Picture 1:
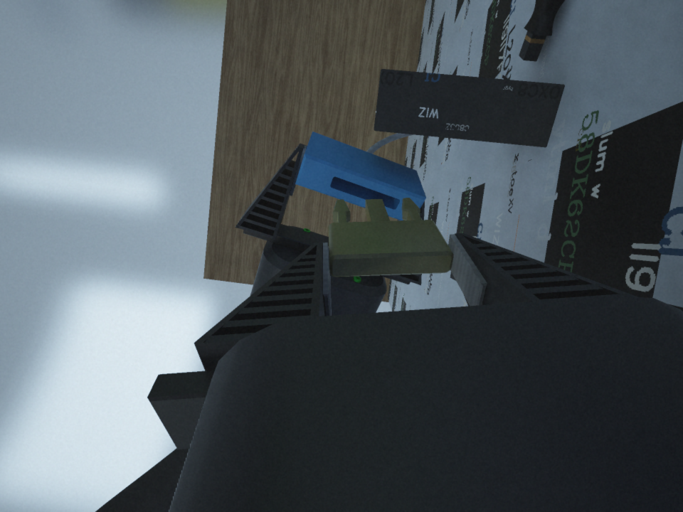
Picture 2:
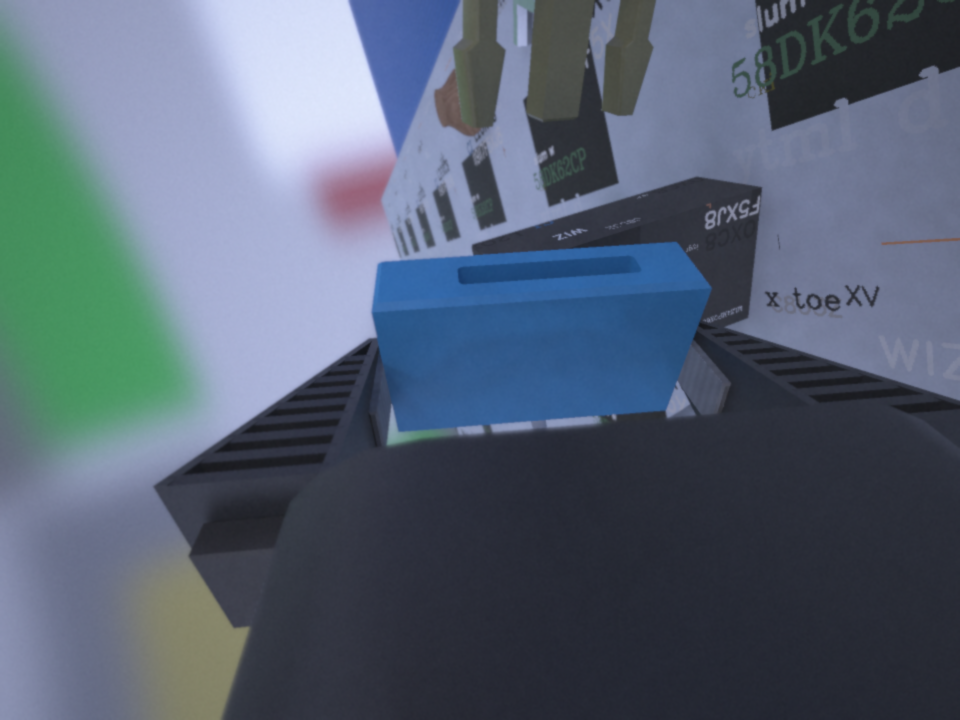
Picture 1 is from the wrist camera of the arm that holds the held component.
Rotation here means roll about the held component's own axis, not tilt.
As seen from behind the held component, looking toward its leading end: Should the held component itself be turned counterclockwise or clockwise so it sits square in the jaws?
Counterclockwise
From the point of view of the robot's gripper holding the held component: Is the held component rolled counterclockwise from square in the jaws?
No
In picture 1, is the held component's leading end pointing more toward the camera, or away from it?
Away
